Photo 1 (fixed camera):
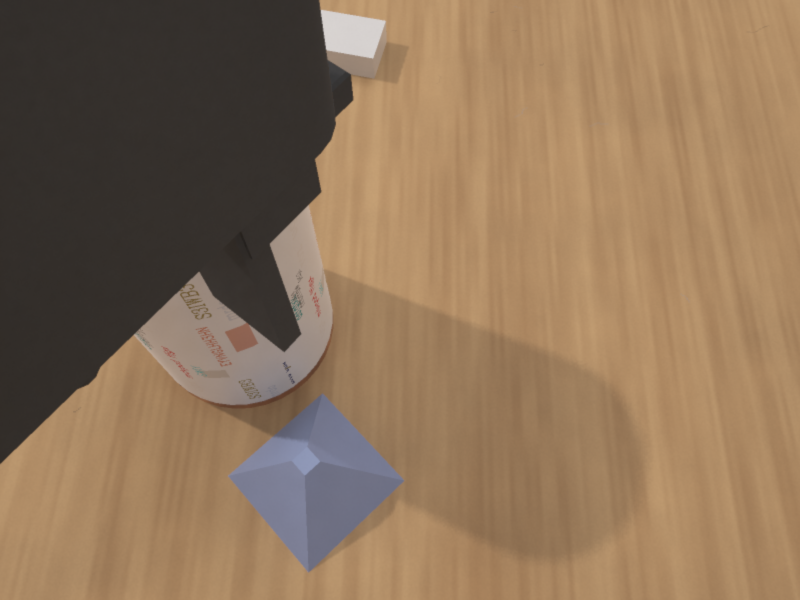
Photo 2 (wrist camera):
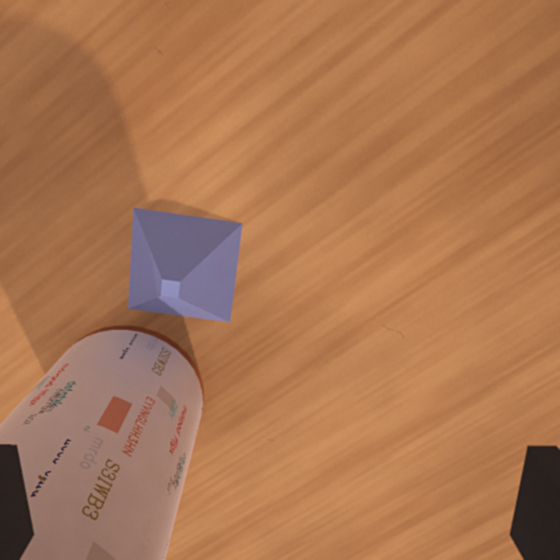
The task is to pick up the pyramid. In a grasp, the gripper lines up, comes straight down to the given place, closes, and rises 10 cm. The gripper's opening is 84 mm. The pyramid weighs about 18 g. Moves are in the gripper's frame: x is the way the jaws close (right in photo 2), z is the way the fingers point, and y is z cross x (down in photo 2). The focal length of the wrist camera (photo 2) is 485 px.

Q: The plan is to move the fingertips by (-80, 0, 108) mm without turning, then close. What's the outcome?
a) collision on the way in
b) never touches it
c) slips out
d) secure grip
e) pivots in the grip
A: a
